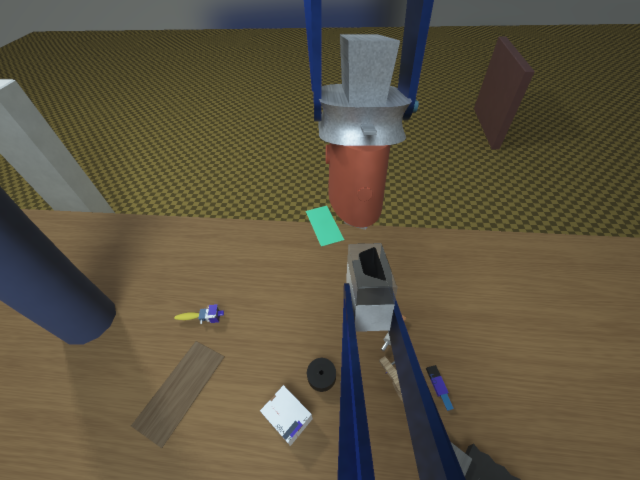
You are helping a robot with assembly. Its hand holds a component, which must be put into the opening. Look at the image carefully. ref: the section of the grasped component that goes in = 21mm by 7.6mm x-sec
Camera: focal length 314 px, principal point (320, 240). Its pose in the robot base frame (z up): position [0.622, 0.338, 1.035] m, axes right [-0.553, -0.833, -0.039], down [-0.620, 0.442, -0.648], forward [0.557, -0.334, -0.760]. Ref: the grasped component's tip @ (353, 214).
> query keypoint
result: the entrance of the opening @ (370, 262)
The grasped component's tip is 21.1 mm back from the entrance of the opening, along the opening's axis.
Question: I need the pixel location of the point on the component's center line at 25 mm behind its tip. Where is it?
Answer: (357, 146)
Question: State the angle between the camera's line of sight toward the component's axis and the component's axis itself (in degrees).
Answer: 59
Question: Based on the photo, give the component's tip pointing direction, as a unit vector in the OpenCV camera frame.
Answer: [0.00, 0.82, 0.58]
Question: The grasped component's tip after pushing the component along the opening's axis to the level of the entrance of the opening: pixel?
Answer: (350, 260)
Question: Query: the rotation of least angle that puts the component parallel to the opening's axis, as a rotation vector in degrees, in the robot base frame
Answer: [0, 1, 0]
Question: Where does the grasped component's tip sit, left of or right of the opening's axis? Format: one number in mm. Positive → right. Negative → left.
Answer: -8.2
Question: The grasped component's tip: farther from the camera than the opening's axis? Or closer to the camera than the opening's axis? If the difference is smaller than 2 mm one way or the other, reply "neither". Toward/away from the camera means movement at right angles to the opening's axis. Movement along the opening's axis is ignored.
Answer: neither
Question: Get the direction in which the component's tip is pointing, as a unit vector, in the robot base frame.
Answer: [-0.18, 0.17, -0.97]
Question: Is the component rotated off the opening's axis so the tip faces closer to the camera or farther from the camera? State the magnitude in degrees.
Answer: 1° farther
